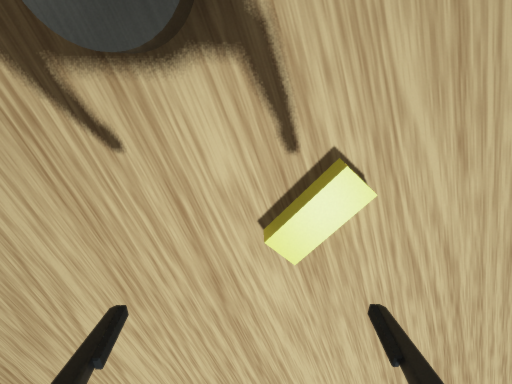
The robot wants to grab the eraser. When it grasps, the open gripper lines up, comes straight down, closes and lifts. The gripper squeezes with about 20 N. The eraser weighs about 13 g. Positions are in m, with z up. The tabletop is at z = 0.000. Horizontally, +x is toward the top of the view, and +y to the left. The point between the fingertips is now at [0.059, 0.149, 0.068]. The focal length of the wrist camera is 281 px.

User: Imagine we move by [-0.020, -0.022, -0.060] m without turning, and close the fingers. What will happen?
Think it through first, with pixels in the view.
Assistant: Open fingertips: [218, 247] and [359, 247]
Their height above the table: 0.008 m
Way in: clear.
The fingers overlap it by 0.004 m from their tips.
They meet a corner or a slope.
That's too steep for friction to hold.
Answer: It slips out as the fingers close.

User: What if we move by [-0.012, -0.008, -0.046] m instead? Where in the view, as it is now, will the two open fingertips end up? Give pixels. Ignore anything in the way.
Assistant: [185, 251] and [343, 251]

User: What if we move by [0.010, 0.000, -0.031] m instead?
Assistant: [153, 228] and [343, 229]
